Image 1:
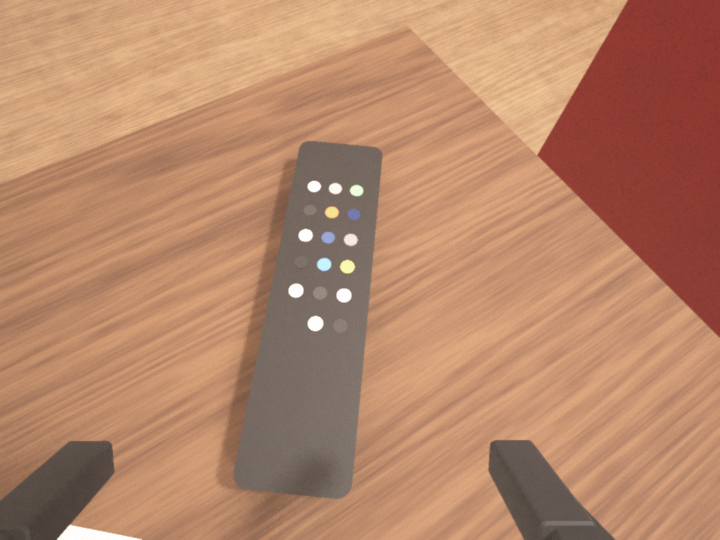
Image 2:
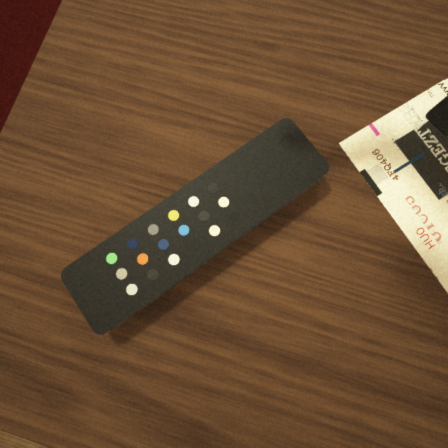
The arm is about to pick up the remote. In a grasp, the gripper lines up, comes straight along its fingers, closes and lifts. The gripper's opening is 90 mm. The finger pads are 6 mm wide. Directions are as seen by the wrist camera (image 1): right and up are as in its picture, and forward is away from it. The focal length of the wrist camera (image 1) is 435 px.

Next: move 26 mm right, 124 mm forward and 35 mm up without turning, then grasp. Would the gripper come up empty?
Yes

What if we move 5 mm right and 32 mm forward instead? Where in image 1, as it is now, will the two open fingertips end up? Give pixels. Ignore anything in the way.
(189, 413) and (474, 413)

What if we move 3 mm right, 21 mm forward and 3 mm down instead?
(168, 436) and (478, 435)

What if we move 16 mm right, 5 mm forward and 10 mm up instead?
(190, 409) and (545, 409)

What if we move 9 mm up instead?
(114, 420) and (488, 420)

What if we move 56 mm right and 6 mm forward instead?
(350, 447) and (699, 446)

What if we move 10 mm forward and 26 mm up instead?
(136, 343) and (477, 344)
